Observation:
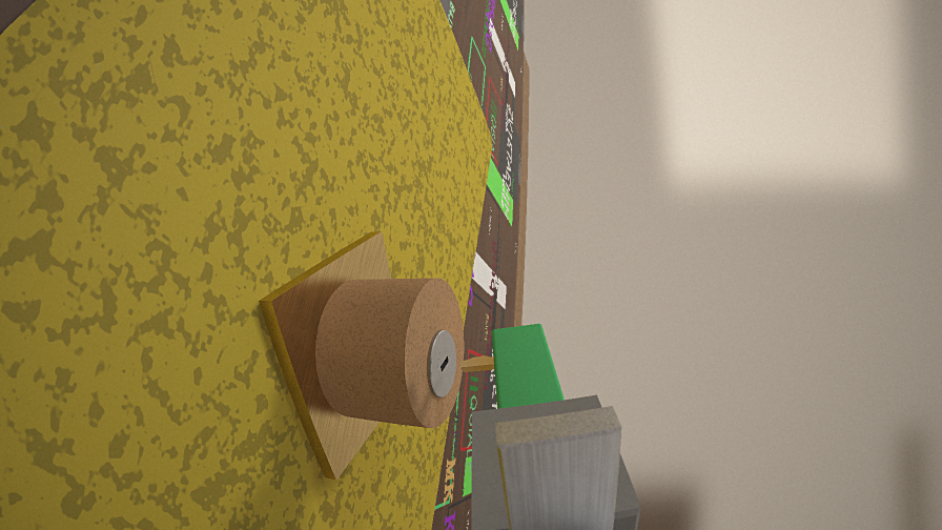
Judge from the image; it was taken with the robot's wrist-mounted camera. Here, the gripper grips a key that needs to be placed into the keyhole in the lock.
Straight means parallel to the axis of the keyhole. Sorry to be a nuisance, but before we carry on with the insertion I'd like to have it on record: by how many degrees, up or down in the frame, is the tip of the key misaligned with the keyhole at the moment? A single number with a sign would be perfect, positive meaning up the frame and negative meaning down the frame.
-7°

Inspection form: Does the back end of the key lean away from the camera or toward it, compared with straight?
The back end leans 19° toward the camera.

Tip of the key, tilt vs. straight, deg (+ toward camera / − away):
-19°

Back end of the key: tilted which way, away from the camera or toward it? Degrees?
Toward the camera, 19°
